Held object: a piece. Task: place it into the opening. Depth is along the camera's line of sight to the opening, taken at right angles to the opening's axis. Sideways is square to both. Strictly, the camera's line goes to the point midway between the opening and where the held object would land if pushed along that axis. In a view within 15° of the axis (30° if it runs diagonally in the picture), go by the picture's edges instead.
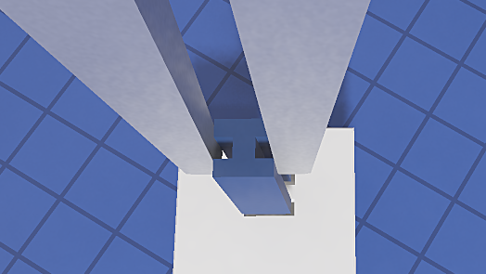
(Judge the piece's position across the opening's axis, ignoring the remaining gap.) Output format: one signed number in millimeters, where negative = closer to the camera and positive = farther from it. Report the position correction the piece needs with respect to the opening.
1
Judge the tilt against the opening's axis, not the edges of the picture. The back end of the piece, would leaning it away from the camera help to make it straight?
Yes
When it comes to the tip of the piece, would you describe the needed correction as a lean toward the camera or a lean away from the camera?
Toward
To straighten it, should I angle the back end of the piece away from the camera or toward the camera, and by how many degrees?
Away from the camera, 2 degrees
